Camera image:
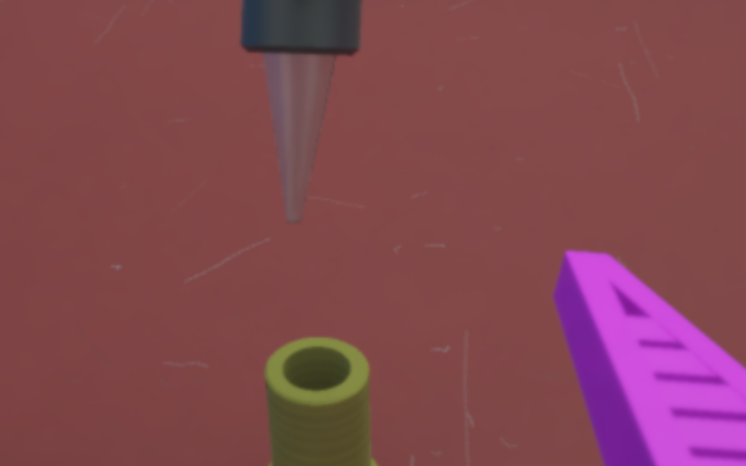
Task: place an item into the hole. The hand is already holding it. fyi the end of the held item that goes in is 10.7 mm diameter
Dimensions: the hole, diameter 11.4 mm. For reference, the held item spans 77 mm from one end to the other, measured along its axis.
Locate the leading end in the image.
(293, 221)

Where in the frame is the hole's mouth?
(316, 368)

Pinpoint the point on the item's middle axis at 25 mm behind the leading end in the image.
(299, 50)

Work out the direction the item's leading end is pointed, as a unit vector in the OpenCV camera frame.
[-0.03, 1.00, 0.09]

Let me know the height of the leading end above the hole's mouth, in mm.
32 mm

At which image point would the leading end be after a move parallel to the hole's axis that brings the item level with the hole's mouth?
(303, 390)

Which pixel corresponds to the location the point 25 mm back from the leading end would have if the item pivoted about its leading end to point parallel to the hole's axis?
(284, 64)

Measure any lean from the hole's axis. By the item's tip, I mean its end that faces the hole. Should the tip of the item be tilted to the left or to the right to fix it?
The tip should be tilted to the right.

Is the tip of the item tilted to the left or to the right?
The tip is tilted to the left.

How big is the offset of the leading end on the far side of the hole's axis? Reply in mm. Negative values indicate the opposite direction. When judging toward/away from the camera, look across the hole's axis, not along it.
-5

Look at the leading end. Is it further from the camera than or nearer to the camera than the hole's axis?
nearer

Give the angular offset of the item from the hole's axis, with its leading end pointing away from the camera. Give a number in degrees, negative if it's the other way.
-22

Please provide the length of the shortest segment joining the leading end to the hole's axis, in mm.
6 mm

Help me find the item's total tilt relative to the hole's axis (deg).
23°
